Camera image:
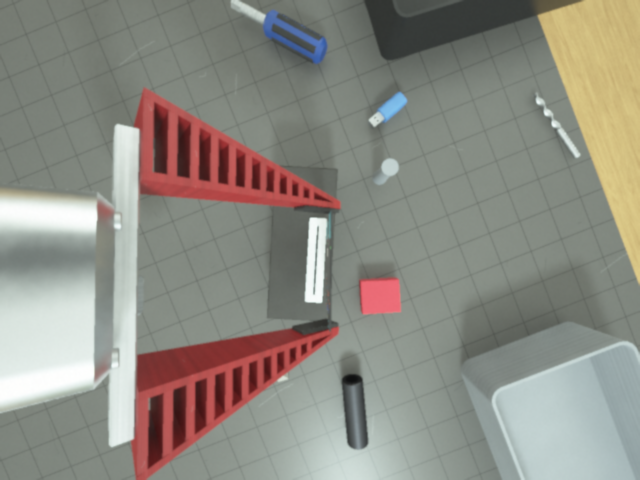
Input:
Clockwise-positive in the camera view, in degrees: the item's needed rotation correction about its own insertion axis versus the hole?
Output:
2.5°
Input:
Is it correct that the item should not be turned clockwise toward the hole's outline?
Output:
No
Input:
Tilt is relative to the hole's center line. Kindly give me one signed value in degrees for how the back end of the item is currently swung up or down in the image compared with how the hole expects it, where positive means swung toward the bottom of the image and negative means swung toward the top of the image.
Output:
-1.6°
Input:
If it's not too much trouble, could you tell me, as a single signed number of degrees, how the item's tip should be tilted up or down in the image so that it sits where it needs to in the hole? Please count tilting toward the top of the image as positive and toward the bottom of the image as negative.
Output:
+1.6°
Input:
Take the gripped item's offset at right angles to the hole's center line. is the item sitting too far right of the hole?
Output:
yes
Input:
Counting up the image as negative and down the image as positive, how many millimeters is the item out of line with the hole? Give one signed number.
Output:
-2.3 mm
